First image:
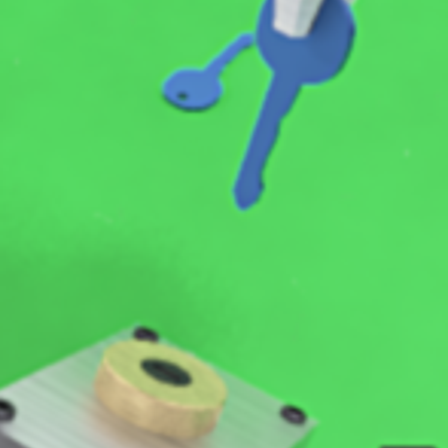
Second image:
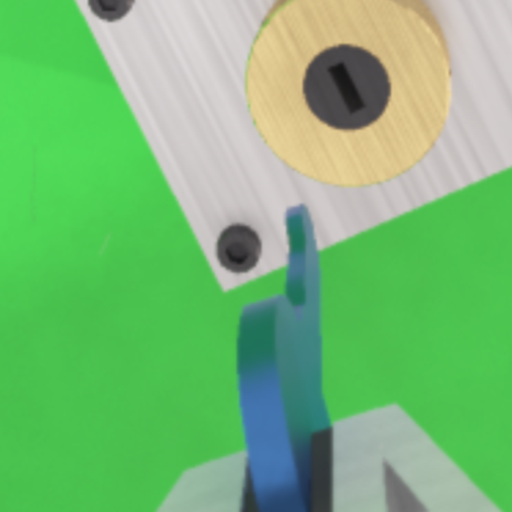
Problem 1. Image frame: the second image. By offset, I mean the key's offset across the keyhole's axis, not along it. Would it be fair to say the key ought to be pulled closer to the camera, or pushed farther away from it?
pushed

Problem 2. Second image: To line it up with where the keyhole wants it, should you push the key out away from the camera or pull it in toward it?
Push out

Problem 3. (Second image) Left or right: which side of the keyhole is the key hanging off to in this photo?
left

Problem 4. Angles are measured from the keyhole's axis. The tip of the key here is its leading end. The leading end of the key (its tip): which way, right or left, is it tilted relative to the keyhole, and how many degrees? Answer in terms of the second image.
Left, 5°

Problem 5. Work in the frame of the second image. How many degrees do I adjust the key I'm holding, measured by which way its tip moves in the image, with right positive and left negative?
5°

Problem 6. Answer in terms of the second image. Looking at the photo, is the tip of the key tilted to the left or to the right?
To the left.

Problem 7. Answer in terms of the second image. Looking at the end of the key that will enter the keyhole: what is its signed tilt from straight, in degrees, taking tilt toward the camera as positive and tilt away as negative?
-6°

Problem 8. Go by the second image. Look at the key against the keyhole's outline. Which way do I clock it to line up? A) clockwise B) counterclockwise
B

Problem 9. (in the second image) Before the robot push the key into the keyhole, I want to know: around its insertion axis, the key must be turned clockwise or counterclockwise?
Counterclockwise
